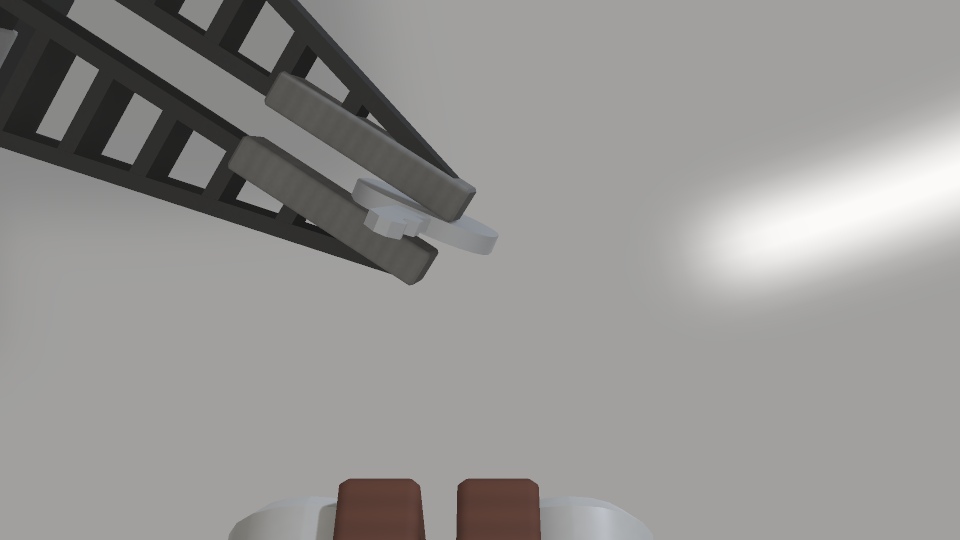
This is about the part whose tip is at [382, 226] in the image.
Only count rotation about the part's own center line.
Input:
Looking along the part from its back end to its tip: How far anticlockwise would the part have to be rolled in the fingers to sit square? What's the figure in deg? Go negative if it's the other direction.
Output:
9
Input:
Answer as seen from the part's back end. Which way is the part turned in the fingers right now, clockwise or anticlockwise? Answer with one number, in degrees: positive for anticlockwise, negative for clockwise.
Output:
-9
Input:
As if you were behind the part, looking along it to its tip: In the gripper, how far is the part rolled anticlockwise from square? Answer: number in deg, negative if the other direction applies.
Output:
-9
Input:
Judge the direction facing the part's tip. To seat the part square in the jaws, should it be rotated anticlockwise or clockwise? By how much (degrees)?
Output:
9 degrees clockwise
